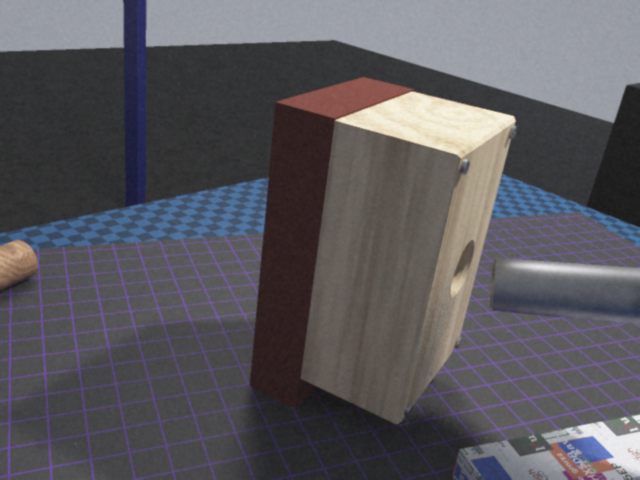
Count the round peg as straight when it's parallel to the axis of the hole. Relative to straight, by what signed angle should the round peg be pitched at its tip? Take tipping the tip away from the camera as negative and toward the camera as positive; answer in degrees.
-6°
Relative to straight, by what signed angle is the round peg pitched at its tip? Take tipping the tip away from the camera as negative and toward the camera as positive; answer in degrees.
+6°
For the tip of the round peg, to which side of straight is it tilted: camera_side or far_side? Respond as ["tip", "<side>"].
["tip", "camera_side"]
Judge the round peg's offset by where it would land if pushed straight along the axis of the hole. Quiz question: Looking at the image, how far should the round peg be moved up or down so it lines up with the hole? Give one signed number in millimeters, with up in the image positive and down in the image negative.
+2.2 mm
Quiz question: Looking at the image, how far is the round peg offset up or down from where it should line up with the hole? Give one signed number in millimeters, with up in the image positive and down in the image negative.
-2.2 mm
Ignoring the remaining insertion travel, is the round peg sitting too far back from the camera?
No.
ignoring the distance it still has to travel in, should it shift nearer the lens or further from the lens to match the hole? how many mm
further from the lens, 4.2 mm
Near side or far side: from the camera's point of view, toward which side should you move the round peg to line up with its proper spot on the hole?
Far side
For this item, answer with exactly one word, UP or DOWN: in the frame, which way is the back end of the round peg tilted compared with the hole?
UP
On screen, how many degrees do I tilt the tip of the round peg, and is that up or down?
15°, up
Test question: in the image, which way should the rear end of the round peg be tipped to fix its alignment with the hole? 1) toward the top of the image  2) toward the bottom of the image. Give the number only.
2
